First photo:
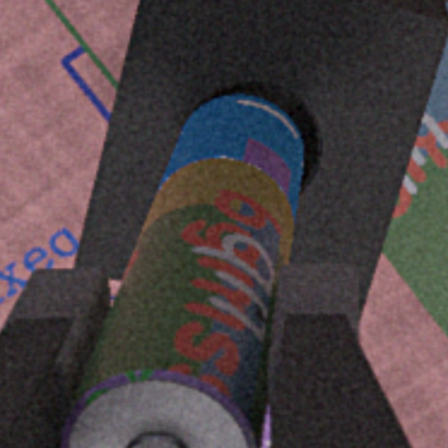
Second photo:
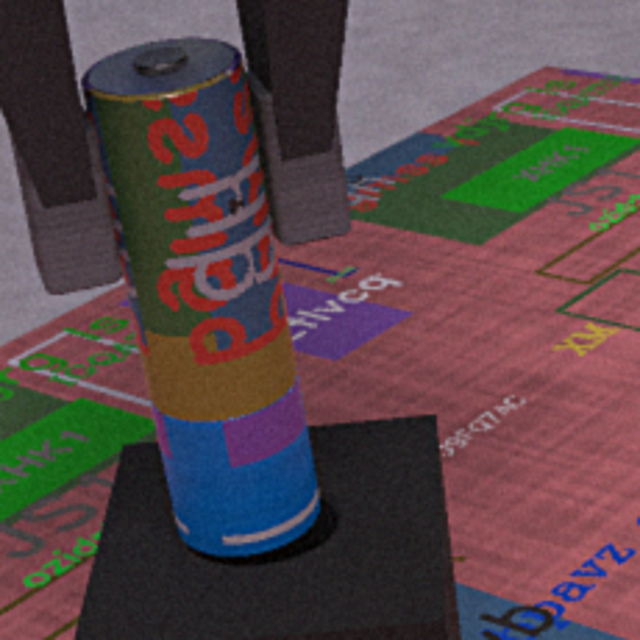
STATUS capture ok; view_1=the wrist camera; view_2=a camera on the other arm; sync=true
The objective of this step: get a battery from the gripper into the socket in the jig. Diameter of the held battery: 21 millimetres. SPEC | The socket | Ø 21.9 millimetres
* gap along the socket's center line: 0.0018 m
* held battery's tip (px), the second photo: (249, 516)
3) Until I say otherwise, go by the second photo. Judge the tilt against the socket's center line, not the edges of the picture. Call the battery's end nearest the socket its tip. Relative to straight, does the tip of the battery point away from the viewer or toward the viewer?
away
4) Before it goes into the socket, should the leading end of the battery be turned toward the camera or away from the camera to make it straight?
toward
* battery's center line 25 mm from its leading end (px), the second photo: (220, 367)
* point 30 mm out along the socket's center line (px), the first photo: (236, 231)
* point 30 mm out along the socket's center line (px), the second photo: (233, 338)
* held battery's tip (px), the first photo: (241, 152)
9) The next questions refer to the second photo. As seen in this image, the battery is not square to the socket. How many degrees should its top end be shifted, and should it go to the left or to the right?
2 degrees, to the right
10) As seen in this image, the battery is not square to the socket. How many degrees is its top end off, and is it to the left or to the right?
2 degrees, to the left
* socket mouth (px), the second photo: (263, 523)
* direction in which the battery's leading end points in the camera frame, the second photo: [0.12, 0.86, 0.49]
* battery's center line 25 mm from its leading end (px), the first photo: (219, 231)
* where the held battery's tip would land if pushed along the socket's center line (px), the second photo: (251, 526)
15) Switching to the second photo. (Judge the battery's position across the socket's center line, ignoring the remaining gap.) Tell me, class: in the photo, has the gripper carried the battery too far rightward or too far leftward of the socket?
It has carried it too far leftward.
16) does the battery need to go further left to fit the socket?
no
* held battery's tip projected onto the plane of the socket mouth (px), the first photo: (242, 147)
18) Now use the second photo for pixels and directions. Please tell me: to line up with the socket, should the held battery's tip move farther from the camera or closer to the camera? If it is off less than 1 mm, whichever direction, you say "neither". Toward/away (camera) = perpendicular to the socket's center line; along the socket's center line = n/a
neither
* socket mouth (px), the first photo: (253, 146)
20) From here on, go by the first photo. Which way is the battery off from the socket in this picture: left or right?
left
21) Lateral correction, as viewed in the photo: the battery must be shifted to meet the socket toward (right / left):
Right
